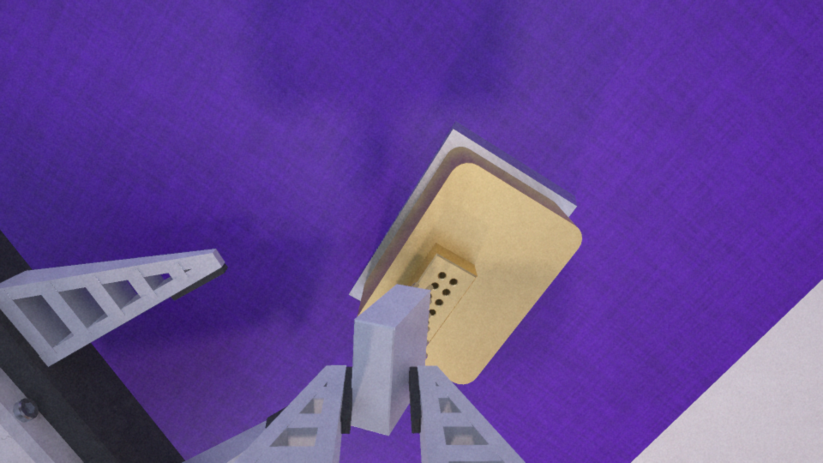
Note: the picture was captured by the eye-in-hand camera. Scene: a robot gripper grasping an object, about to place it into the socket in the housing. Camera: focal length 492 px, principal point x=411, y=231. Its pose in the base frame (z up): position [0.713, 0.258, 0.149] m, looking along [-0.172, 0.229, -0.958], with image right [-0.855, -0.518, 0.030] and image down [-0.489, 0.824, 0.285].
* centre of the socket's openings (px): x=429, y=304
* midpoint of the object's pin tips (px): x=420, y=320
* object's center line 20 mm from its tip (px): x=391, y=355
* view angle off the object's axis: 28°
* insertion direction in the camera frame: [0.01, -0.35, 0.94]
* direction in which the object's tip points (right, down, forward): [0.32, -0.19, 0.93]
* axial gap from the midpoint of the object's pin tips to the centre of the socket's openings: 0.99 cm
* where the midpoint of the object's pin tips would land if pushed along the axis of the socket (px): x=420, y=300

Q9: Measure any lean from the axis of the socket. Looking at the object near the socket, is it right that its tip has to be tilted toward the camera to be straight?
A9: Yes

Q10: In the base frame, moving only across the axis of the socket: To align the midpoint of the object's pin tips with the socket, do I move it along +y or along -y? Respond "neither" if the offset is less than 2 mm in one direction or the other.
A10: neither

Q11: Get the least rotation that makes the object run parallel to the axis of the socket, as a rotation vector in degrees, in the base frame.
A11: [2, -20, 2]

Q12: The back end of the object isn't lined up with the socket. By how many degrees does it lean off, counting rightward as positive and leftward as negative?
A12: -18°

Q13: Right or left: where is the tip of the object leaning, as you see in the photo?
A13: right

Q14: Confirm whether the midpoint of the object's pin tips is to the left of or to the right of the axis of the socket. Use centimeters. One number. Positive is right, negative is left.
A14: -0.24

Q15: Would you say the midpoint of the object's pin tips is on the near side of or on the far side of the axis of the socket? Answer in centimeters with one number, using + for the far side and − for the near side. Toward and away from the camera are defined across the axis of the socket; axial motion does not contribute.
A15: -0.13

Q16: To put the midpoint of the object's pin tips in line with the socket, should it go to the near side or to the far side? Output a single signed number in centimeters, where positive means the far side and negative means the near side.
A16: 0.13

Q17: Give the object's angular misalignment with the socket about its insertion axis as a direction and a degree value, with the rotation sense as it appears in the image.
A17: anticlockwise 29 deg

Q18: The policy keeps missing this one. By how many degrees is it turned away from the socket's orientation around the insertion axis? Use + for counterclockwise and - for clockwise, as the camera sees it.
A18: 29°
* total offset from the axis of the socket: 0.27 cm
